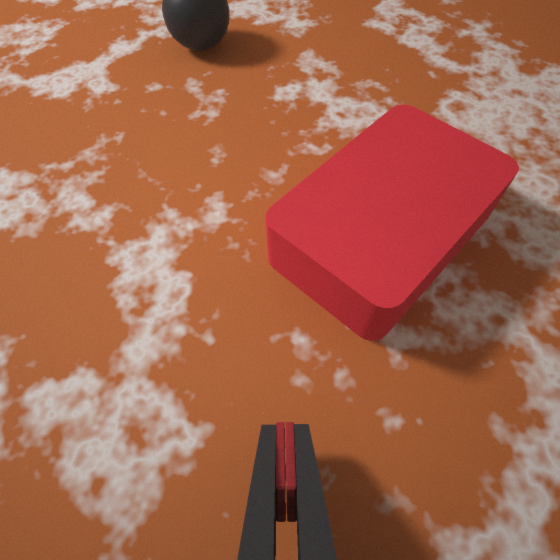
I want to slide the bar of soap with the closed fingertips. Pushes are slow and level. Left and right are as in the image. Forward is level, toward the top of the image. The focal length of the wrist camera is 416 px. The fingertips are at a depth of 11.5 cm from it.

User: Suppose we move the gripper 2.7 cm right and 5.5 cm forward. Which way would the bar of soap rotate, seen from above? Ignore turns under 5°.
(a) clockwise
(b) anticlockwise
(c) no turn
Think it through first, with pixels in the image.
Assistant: The push goes from (285, 436) to (363, 268).
In the image, it goes mostly up.
The center of mass is at (389, 212). Projected to the push's height, it's at (387, 219).
The push's line passes through the center of mass.
Pushing up, through the center of mass, slides it with almost no turn.
Answer: c

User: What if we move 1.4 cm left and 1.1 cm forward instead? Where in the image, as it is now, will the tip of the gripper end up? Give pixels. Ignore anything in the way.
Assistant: (236, 397)

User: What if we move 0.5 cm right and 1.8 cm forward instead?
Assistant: (302, 372)

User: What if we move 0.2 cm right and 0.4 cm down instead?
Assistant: (291, 439)
